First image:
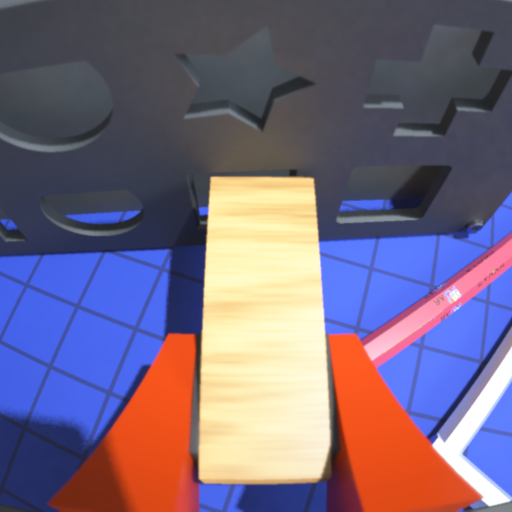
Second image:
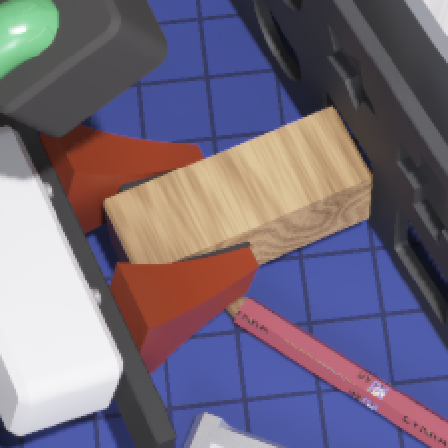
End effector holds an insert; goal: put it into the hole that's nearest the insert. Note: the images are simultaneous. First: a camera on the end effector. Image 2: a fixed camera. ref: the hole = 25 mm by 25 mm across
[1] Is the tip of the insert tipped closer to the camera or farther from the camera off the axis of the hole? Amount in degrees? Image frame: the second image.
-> Closer, 1°
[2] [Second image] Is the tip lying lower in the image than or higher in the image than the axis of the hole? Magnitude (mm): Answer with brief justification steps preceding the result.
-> Tip at (352, 161), hole at (347, 147)
Gap along the axis ≈ 0.9 mm
Pushed straight in, it lands at (355, 160)
Its miss has a component of 15.0 px down in the image
Scale that way ≈ 3.56 px/mm
Offset = 15.0 / 3.56 = 4.2 mm
So: Lower, 4.2 mm
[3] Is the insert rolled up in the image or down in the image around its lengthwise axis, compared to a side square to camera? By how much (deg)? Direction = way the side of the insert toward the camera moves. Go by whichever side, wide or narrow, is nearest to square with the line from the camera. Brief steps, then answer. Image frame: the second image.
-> Across its tip, its midline runs from (335, 128) to (370, 195)
Square to the camera, that would run from (336, 123) to (368, 199)
So it's rolled about 25° up in the image
So: Up, 25°
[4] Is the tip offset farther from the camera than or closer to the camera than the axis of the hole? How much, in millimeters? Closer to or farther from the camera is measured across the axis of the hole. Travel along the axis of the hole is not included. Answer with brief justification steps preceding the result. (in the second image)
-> The second image: tip at (352, 161), hole at (347, 147)
The first image: tip at (261, 202), hole at (242, 201)
Let g be the gap along the axis, d the offset away from the second image's camera, and s the offset downward in the second image
s ≈ 4.2 mm
In the second image it looks 0.3 mm out along the axis: 0.97 g + 0.24 d = 0.3
In the first image it looks 4.9 mm across the axis (right is positive): -0.43 d + 0.9 s = 4.9
Solving: g = 1.0 mm, d = -2.6 mm
So: Closer, 2.6 mm
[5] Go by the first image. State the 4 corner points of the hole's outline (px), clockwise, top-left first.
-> (190, 176), (293, 171), (285, 223), (200, 227)
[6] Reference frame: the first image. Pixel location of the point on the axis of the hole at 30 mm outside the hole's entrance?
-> (249, 308)
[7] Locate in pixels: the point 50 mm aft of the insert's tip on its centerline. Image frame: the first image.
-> (262, 394)
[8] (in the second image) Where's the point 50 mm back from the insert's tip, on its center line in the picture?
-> (189, 230)
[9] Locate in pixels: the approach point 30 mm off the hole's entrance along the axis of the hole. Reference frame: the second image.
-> (252, 193)
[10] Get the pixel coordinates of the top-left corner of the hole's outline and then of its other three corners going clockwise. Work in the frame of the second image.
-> (325, 92), (370, 162), (367, 202), (325, 134)
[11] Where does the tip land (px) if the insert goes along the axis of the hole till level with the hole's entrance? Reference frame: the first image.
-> (260, 199)
